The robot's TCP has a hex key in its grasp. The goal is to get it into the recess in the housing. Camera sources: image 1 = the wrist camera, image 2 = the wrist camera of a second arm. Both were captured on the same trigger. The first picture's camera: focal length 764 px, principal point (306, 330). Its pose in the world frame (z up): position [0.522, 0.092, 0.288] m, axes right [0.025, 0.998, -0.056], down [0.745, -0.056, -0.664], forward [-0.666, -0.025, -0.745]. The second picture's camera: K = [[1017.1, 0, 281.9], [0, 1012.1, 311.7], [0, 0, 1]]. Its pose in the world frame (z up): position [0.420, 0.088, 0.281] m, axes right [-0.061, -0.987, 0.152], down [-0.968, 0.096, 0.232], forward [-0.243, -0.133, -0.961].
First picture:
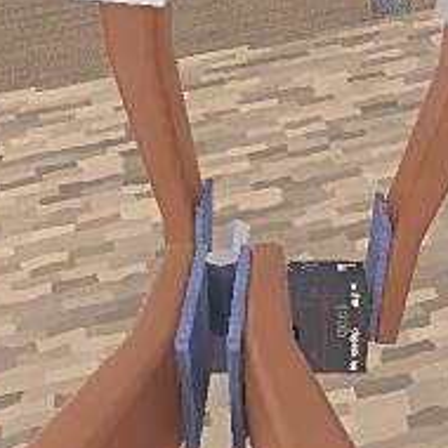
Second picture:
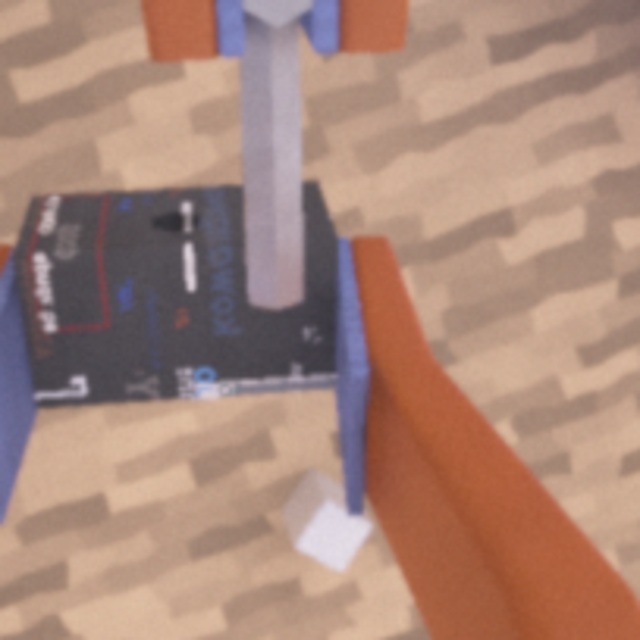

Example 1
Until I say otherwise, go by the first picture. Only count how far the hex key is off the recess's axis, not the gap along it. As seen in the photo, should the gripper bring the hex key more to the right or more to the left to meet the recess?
It should bring it more to the right.
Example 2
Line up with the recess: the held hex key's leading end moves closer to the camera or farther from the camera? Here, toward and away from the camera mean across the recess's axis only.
farther
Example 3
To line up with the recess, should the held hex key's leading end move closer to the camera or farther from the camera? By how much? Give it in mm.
27 mm farther
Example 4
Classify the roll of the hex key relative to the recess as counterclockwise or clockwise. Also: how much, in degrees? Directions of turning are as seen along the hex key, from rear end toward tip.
0 degrees
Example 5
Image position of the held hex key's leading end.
(237, 231)
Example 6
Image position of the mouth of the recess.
(286, 333)
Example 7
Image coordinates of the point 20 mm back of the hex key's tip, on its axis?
(230, 278)
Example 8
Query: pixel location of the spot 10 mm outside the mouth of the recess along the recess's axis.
(285, 358)
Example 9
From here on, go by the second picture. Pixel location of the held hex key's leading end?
(275, 297)
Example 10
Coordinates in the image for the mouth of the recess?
(176, 221)
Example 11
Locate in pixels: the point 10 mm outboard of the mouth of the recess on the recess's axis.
(170, 146)
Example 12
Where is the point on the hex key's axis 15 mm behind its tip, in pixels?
(271, 158)
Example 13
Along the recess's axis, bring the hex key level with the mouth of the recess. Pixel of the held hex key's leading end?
(276, 322)
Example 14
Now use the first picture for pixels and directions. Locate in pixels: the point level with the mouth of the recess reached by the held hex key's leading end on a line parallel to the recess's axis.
(238, 225)
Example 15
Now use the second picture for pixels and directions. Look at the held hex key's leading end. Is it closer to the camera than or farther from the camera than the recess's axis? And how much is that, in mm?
28 mm closer
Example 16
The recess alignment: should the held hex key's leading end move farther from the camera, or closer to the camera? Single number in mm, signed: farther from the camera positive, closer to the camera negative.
28
